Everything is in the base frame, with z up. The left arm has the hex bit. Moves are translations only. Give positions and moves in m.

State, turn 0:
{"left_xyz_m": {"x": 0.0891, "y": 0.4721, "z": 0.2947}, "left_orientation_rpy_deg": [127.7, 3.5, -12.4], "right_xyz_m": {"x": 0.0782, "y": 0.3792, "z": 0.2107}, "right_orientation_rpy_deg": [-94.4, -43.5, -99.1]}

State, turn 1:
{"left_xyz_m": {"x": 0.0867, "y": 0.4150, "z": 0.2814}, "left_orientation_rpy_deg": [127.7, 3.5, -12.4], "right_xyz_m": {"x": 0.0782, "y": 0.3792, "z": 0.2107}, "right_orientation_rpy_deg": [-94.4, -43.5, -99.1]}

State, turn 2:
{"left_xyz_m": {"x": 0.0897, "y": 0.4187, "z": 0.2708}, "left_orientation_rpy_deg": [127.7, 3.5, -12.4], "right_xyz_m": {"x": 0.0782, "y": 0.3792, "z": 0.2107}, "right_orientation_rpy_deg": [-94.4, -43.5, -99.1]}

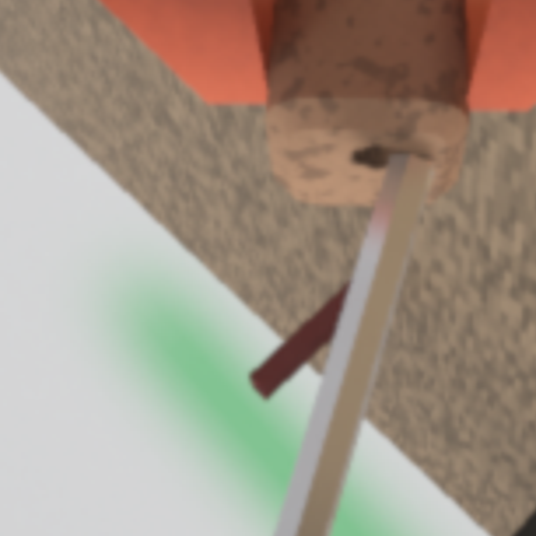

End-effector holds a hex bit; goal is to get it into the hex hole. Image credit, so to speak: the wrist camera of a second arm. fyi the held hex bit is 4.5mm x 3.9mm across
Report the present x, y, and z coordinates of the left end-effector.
{"x": 0.0897, "y": 0.4187, "z": 0.2708}
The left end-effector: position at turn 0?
{"x": 0.0891, "y": 0.4721, "z": 0.2947}
